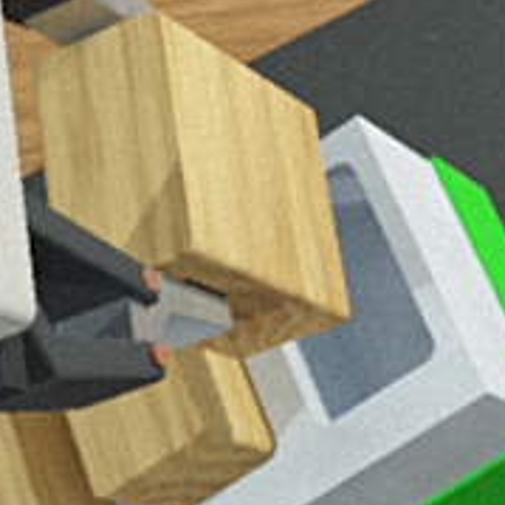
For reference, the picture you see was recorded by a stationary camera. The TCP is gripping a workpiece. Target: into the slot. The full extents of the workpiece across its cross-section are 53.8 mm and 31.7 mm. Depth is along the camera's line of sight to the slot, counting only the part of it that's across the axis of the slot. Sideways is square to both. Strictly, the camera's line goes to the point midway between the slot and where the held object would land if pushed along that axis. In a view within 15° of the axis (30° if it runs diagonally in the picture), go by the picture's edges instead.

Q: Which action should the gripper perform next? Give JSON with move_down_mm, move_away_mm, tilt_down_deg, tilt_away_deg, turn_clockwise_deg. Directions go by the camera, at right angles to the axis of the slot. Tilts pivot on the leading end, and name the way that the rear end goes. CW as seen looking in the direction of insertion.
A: {"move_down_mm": 5.8, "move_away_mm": -6.6, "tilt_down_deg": 0, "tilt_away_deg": 0, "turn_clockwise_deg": -14}

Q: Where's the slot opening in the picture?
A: (333, 290)

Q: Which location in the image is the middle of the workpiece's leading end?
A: (272, 232)

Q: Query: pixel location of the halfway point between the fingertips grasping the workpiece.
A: (174, 188)

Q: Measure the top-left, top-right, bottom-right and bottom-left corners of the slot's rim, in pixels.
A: (234, 231), (348, 155), (441, 353), (318, 431)

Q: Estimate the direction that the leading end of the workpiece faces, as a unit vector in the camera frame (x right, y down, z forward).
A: [0.40, 0.26, 0.88]

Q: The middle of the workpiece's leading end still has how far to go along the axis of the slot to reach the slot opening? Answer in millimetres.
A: 24.2 mm

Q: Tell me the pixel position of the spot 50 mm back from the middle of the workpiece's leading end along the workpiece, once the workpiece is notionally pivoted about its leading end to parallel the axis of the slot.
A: (147, 170)

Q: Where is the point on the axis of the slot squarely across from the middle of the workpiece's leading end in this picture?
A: (282, 266)

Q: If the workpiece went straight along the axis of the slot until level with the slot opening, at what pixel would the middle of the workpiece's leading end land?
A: (323, 258)
